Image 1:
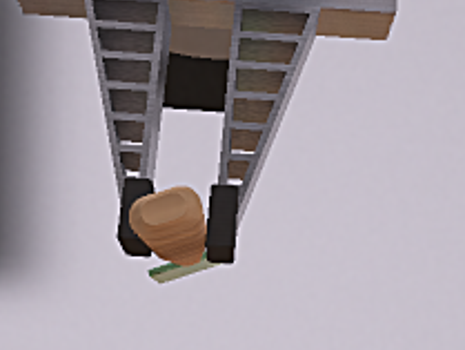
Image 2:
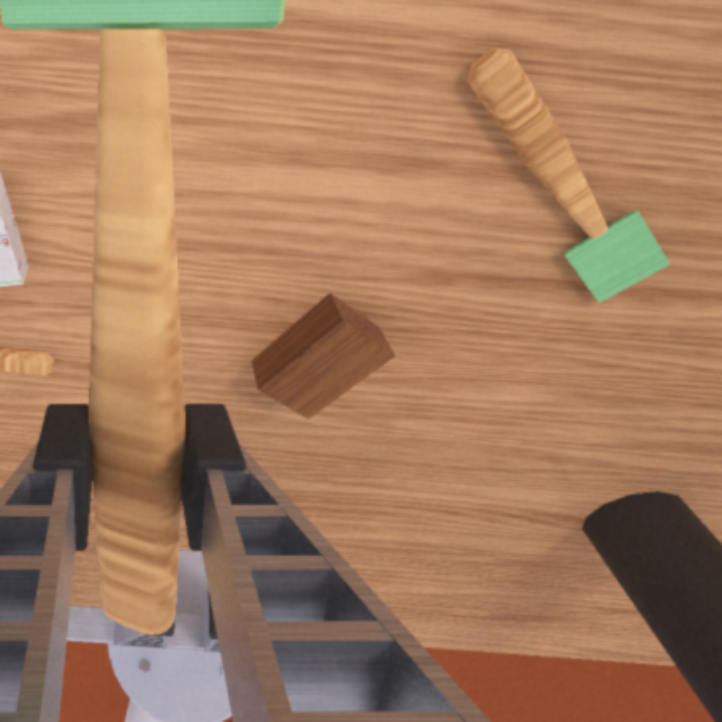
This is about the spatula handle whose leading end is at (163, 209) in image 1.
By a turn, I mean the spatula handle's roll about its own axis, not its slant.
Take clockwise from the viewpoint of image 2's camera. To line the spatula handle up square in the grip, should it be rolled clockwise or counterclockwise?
counterclockwise
